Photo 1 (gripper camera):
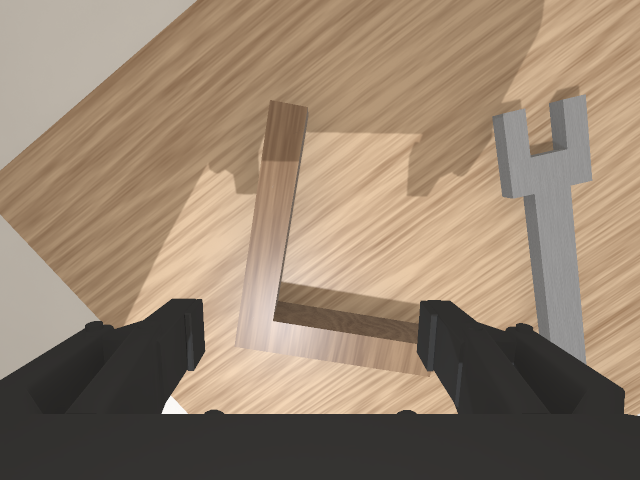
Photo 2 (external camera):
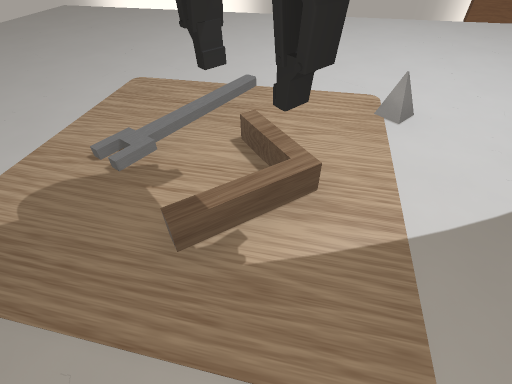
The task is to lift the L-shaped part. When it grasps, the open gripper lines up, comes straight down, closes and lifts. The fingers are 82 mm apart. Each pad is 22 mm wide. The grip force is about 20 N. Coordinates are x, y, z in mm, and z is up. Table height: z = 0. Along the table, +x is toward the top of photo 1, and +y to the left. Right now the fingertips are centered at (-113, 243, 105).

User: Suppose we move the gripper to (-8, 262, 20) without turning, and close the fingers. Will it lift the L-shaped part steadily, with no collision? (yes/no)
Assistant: no

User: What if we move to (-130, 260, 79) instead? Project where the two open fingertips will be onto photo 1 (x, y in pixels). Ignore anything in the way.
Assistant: (184, 335) and (362, 336)

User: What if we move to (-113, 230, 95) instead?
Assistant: (244, 314) and (442, 315)
